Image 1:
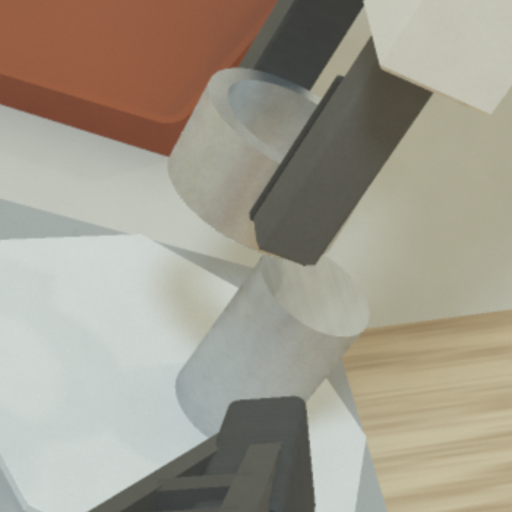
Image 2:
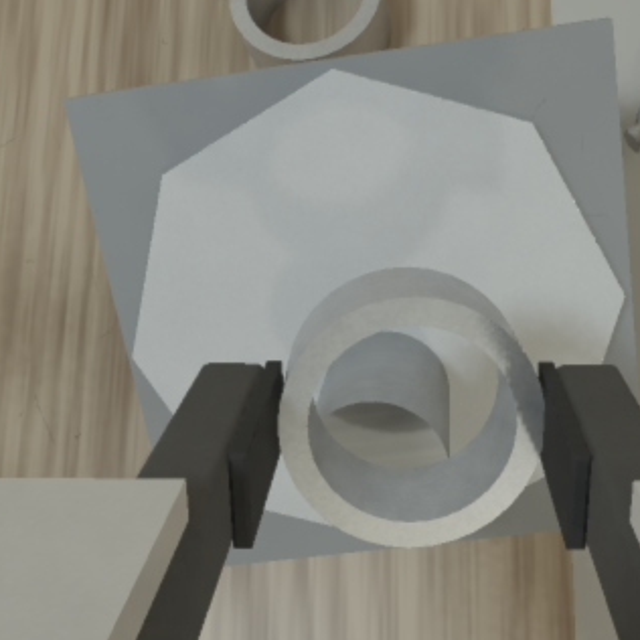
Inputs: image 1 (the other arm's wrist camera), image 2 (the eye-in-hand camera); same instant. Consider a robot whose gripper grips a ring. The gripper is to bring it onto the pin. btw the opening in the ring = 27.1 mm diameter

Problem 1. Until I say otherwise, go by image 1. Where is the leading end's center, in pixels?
(251, 200)

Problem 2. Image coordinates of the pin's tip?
(315, 289)

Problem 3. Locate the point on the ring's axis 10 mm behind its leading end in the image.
(275, 158)

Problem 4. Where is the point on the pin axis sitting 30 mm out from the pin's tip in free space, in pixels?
(398, 179)

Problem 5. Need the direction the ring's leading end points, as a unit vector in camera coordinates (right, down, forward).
[-0.48, 0.75, 0.46]

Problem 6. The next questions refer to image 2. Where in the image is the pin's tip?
(373, 471)

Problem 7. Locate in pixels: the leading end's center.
(405, 382)

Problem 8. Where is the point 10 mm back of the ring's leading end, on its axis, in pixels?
(409, 406)

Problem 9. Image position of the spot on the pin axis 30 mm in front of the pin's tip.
(357, 570)

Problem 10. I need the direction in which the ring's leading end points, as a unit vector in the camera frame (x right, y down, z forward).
[-0.06, -0.31, 0.95]

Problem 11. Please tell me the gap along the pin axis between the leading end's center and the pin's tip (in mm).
10

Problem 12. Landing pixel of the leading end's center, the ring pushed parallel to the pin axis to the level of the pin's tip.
(408, 360)

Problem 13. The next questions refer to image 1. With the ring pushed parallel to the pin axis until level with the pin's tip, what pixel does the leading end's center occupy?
(226, 236)

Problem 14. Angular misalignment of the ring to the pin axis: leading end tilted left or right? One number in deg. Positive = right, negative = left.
+4.5

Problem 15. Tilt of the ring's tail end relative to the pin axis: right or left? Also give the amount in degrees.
4.5 deg left

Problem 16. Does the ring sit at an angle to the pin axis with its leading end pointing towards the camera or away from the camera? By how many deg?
3.9 deg towards

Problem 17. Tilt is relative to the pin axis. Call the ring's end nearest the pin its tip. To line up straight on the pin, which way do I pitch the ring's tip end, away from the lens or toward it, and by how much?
Away from the lens, 3.9°
